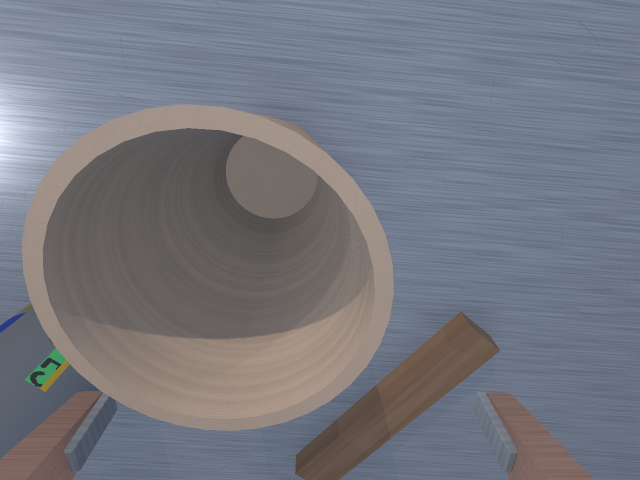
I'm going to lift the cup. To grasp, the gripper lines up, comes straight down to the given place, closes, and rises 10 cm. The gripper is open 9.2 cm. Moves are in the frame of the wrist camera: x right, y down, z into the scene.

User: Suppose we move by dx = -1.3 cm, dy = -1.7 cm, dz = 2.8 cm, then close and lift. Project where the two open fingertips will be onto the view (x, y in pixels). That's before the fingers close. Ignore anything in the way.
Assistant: [123, 311] and [402, 313]

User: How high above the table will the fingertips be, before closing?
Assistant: 6.2 cm

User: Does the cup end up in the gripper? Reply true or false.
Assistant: false
